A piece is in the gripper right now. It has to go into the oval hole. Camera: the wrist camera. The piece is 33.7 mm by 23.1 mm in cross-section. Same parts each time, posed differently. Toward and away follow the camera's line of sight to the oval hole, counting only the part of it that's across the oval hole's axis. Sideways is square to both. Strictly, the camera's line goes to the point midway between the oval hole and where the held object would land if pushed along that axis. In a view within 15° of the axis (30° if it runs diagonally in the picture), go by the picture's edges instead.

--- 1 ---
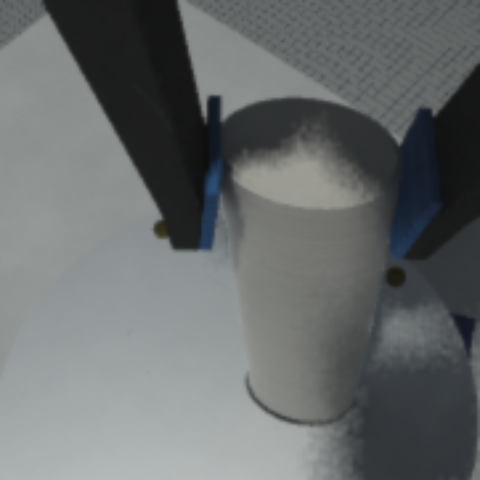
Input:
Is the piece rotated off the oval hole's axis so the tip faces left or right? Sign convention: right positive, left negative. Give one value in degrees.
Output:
0
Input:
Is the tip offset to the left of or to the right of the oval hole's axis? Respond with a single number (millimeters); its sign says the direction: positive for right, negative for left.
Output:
0.0
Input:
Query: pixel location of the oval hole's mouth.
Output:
(302, 385)
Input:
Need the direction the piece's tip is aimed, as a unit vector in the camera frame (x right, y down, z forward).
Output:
[0.18, 0.50, 0.85]

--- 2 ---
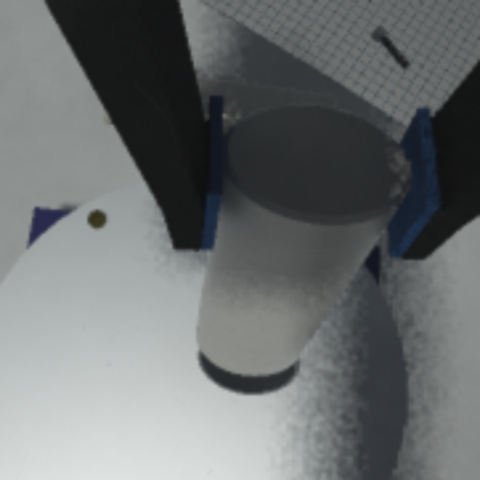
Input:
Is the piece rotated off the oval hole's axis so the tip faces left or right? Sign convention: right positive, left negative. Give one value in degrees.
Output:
0
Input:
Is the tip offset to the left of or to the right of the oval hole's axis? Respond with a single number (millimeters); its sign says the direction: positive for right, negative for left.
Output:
-2.6
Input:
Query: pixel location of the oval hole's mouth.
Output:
(249, 358)
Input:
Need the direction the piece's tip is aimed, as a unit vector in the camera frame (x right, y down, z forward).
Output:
[0.05, 0.38, 0.93]

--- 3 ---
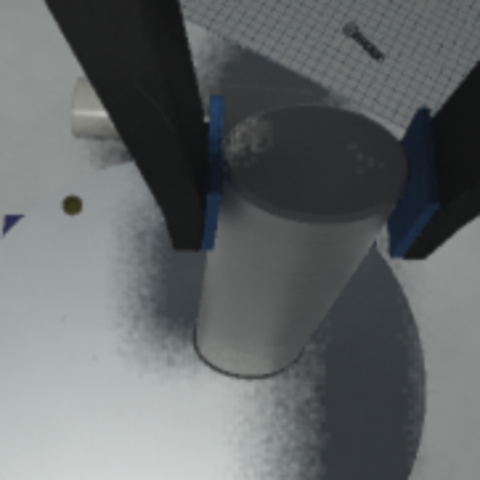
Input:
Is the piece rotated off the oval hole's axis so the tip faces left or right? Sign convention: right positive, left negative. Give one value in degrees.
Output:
0
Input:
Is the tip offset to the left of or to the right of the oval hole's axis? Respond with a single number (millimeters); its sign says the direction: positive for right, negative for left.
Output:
0.0
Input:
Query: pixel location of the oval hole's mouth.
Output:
(249, 340)
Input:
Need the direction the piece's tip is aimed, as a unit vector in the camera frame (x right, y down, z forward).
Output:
[0.05, 0.38, 0.93]

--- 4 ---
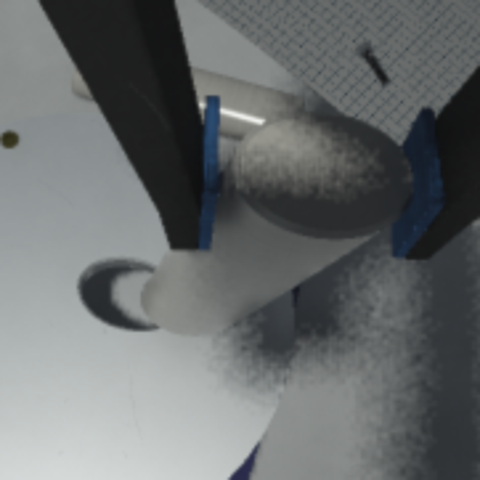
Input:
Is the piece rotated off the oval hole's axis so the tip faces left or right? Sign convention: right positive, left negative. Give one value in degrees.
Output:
-9
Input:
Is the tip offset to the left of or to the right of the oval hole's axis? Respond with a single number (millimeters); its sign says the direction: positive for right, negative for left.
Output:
20.3
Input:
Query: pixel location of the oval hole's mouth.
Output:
(129, 293)
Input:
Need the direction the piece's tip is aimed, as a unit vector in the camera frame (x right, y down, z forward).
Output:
[-0.11, 0.26, 0.96]

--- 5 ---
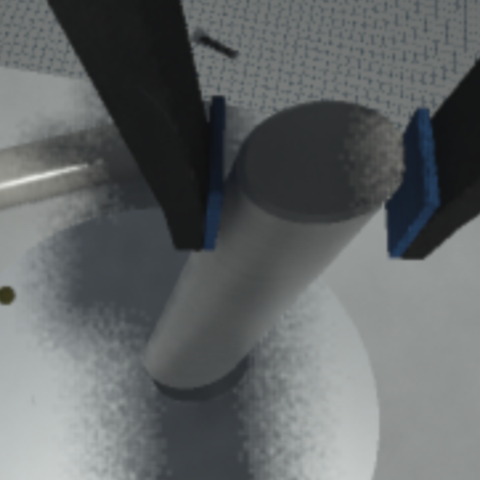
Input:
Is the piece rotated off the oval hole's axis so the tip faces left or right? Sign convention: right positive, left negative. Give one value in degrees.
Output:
-9
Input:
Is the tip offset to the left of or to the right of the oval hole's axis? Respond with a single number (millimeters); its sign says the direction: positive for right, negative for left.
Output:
-2.9
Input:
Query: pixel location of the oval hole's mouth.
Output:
(200, 366)
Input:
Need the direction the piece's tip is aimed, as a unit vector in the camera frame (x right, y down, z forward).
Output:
[-0.11, 0.40, 0.91]
